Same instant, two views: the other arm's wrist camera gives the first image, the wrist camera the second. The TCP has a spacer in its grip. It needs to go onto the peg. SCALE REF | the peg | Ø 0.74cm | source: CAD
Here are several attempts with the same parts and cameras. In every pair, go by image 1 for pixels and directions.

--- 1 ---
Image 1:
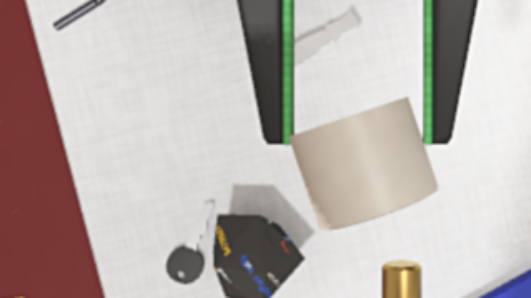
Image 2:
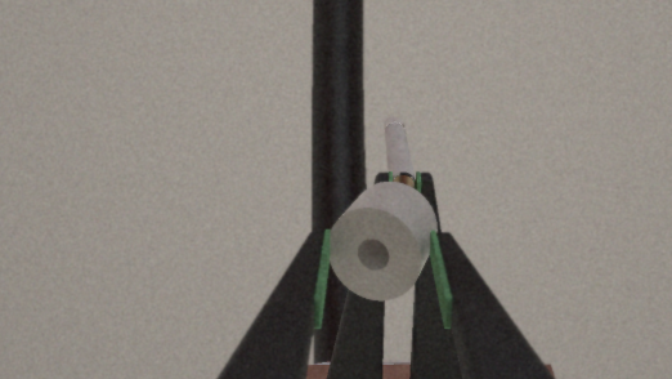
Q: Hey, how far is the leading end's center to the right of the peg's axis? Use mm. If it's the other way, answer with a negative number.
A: -4.1
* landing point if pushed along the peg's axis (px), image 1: (379, 261)
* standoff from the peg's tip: 9.8 mm

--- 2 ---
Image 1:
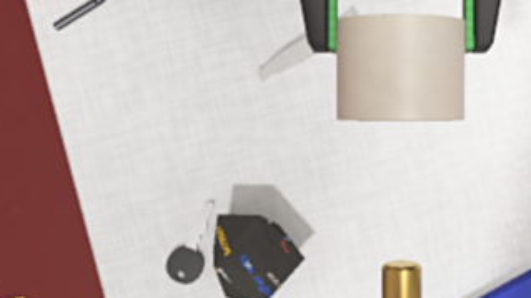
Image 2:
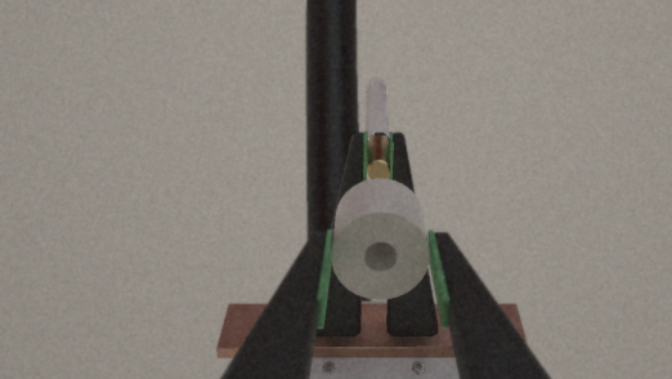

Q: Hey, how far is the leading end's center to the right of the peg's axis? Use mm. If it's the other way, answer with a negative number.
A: -0.2
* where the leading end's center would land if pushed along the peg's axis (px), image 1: (400, 264)
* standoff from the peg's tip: 26.4 mm

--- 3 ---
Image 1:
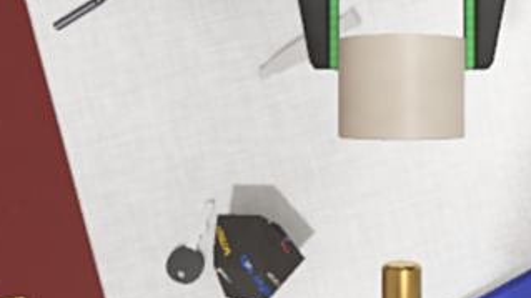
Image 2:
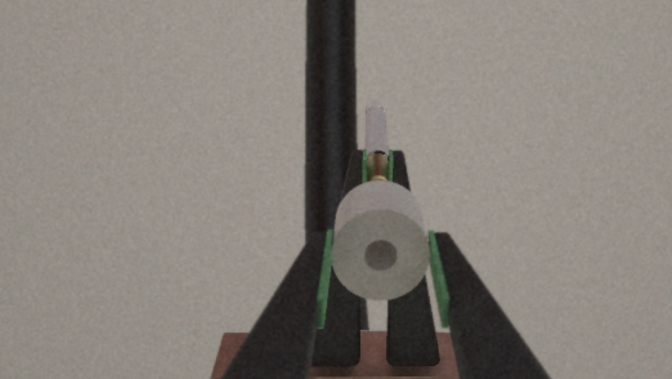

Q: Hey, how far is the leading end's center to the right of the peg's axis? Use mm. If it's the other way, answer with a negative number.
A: 0.0
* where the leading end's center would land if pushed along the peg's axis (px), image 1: (401, 263)
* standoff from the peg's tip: 23.2 mm
